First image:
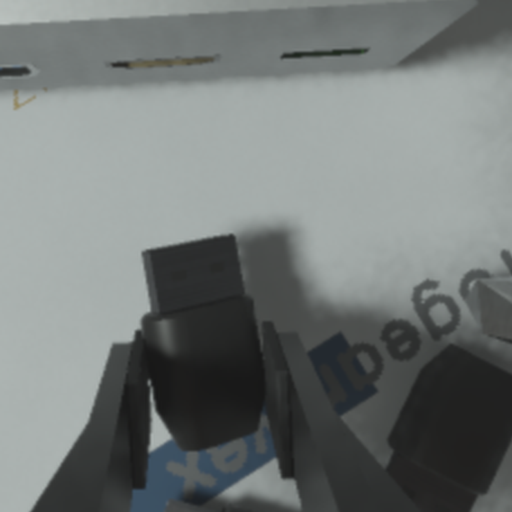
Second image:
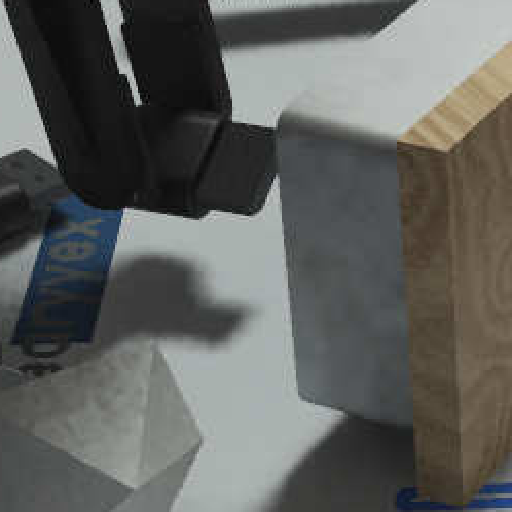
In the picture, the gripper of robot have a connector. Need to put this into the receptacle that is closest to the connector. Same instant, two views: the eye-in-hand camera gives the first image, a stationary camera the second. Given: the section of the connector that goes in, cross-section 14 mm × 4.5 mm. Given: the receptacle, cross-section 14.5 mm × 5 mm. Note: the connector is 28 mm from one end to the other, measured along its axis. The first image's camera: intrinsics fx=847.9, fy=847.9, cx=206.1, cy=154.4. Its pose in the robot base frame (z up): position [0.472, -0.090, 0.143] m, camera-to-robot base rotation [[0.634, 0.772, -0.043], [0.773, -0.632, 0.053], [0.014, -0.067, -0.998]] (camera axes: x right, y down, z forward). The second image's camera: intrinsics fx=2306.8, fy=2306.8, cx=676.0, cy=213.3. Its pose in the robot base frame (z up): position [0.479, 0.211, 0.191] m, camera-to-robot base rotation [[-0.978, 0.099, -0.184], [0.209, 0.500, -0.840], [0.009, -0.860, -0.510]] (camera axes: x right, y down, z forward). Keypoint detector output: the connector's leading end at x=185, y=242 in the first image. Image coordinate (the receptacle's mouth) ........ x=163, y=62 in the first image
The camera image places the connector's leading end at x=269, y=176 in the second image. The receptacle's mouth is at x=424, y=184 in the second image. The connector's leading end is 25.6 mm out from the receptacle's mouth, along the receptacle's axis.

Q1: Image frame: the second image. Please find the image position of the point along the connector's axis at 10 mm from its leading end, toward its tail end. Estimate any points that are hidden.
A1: x=208, y=166

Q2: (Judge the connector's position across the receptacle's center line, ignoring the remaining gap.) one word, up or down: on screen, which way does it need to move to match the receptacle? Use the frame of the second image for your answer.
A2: up

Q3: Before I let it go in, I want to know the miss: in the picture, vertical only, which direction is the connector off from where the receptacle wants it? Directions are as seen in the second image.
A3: Down

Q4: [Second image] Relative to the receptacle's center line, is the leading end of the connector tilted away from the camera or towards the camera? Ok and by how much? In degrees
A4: 5° away

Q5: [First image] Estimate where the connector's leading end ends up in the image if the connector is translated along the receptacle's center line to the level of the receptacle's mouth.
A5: x=175, y=66

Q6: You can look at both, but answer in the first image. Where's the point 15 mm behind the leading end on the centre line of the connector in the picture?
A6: x=203, y=345

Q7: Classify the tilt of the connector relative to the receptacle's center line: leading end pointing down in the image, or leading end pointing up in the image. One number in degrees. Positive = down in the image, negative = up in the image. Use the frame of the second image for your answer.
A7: -4

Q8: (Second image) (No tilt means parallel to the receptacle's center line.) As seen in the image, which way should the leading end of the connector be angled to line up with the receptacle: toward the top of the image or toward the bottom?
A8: bottom

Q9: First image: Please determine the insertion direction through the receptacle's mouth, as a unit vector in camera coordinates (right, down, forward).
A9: [-0.06, -1.00, 0.07]

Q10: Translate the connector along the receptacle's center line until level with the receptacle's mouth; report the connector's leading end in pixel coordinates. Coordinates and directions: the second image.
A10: x=419, y=212

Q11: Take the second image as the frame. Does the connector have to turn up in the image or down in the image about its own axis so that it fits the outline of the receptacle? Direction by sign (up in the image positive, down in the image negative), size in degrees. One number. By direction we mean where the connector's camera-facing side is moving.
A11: 28

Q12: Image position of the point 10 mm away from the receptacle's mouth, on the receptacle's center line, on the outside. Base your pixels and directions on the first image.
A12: x=167, y=133

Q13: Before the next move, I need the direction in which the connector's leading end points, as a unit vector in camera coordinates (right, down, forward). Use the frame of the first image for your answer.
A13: [-0.17, -0.98, 0.05]

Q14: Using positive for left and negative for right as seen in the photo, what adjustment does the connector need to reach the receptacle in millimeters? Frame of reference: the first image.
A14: +2 mm
